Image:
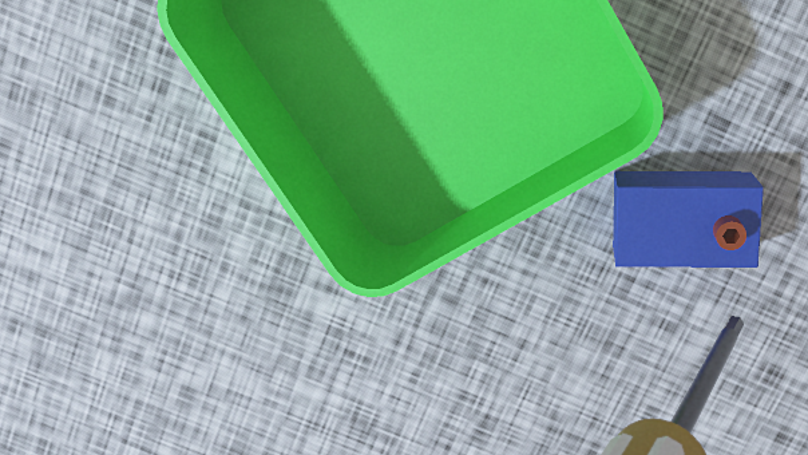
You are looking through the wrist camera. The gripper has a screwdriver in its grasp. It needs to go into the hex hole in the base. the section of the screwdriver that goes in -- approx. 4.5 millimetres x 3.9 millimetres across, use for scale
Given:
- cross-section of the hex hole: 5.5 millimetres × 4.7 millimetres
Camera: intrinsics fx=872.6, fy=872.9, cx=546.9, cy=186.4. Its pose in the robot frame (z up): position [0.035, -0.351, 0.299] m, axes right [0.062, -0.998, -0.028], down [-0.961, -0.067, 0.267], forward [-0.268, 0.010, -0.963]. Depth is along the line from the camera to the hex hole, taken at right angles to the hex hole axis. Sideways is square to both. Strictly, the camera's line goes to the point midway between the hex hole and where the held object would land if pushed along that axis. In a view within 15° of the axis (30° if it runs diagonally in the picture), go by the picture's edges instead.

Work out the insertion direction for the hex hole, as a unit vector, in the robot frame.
[0.00, 0.00, -1.00]
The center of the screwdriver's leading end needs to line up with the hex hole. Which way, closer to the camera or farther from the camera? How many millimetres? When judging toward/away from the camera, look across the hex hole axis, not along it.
Closer, 6.1 mm
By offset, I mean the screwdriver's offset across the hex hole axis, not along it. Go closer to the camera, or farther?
Closer.
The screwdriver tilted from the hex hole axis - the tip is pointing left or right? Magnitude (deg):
Right, 16 deg
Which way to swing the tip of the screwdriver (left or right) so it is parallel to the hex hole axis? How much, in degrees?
Left, 16 deg
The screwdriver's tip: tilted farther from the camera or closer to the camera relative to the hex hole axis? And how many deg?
Farther, 13 deg
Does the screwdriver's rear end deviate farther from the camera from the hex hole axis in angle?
No
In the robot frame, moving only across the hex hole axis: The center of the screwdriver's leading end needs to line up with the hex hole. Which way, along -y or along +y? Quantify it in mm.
-y, 5.2 mm
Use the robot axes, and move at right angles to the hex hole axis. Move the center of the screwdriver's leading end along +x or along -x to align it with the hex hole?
+x
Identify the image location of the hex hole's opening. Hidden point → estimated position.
[731, 236]
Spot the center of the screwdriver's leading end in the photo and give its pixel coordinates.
[735, 323]
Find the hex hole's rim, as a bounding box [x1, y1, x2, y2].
[722, 228, 739, 243]
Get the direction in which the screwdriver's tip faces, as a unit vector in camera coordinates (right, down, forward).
[0.37, -0.19, 0.91]
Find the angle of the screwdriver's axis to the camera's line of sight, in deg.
22 deg
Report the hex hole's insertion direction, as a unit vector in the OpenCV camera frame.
[0.03, -0.27, 0.96]
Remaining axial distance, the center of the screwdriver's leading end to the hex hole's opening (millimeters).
42.6 mm
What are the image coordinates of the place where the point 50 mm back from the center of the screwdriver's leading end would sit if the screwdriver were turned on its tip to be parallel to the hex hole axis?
[778, 423]
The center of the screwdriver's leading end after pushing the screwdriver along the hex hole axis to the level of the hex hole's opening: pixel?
[710, 265]
